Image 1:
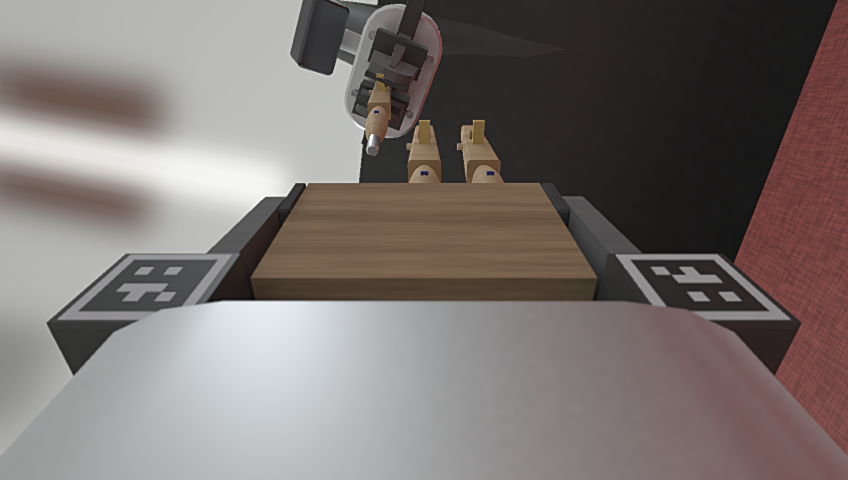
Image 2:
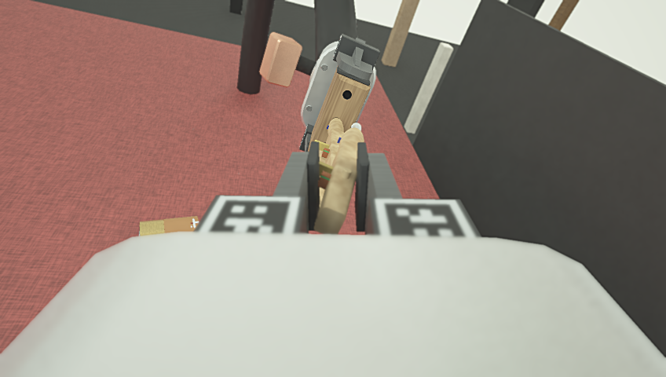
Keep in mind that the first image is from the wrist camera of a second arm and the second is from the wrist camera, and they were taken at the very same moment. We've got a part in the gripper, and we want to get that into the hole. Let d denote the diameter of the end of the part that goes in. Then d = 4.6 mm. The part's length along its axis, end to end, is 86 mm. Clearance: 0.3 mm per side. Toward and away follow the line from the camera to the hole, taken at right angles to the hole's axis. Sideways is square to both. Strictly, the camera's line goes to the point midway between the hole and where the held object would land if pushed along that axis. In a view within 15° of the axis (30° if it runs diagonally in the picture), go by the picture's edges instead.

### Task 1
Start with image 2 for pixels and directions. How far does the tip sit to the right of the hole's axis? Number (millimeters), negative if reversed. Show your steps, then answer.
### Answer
Tip at x=356, y=127, hole at x=347, y=94
Gap along the axis ≈ 61.7 mm
Pushed straight in, it lands at x=352, y=94
Its miss has a component of 5.2 px right
Scale that way ≈ 1.65 px/mm
Offset = 5.2 / 1.65 = 3.2 mm
=> 3.2

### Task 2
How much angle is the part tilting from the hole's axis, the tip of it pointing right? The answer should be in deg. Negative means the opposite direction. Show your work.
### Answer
Tip at x=356, y=127
50 mm back along its center line: x=345, y=166
If it were straight, that would be at x=362, y=176
The difference has a component of 17.2 px left
At about 3.09 px/mm, that's 17.2 / 3.09 = 5.6 mm
Its tail end leans asin(5.6 / 50) = 6° that way, so its tip points right
=> 6

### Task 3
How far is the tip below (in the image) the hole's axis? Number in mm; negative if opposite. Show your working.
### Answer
Tip at x=356, y=127, hole at x=347, y=94
Gap along the axis ≈ 61.7 mm
Pushed straight in, it lands at x=352, y=94
Its miss has a component of 0.1 px toward the top of the picture
Scale that way ≈ 1.66 px/mm
Offset = 0.1 / 1.66 = 0.1 mm
=> -0.1

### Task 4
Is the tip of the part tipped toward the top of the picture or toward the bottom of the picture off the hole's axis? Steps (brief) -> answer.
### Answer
Tip at x=356, y=127
50 mm back along its center line: x=345, y=166
If it were straight, that would be at x=362, y=176
The difference has a component of 9.0 px toward the top of the picture
At about 2.79 px/mm, that's 9.0 / 2.79 = 3.2 mm
Its tail end leans asin(3.2 / 50) = 4° that way, so its tip points toward the bottom of the picture
=> Down

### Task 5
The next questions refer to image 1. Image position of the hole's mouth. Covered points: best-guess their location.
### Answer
x=351, y=216

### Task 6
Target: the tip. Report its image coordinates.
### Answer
x=372, y=151

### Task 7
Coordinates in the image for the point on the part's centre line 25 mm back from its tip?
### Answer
x=376, y=125

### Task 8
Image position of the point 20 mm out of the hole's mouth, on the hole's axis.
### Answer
x=361, y=185

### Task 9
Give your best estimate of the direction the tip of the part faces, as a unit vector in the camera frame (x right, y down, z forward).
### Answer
[0.02, 0.59, -0.81]

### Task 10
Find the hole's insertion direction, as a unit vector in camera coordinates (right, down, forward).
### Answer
[0.00, 0.48, -0.88]

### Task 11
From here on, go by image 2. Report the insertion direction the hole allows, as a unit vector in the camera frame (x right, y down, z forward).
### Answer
[0.02, -0.47, 0.88]

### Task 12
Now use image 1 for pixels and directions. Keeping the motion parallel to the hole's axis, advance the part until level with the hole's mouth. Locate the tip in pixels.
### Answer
x=347, y=226

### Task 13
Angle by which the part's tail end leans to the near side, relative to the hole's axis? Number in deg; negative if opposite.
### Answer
6

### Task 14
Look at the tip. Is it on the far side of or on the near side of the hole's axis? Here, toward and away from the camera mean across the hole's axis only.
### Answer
Far side
